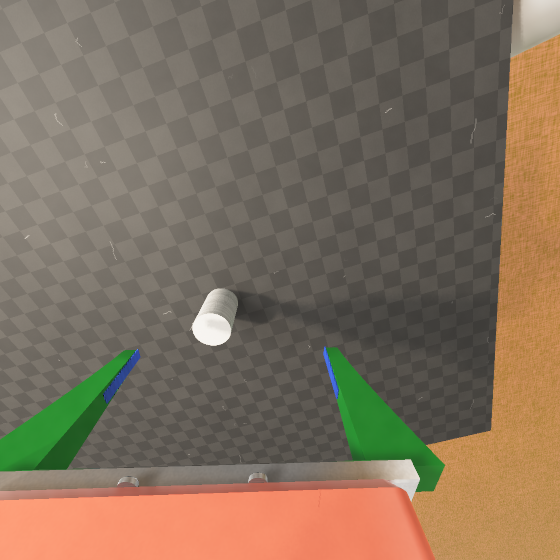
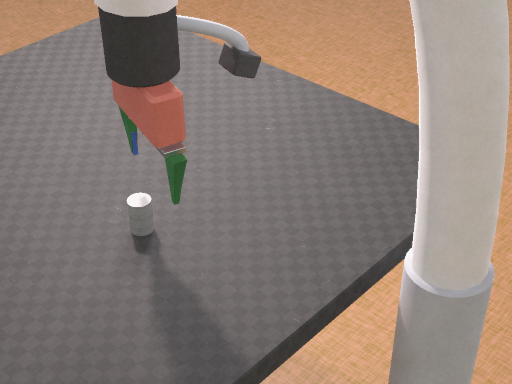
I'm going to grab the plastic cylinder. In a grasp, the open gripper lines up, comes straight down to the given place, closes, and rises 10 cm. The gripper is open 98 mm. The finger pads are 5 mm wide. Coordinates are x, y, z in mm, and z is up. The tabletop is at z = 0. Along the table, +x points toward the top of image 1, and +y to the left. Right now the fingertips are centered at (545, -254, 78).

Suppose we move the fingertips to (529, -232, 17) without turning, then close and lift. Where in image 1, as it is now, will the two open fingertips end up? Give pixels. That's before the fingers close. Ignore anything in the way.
(153, 317) and (278, 316)

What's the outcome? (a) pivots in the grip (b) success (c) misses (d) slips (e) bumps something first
b

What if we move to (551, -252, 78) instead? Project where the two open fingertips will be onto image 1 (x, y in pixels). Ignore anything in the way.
(132, 342) and (320, 340)

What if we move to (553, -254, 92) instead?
(121, 358) and (330, 355)
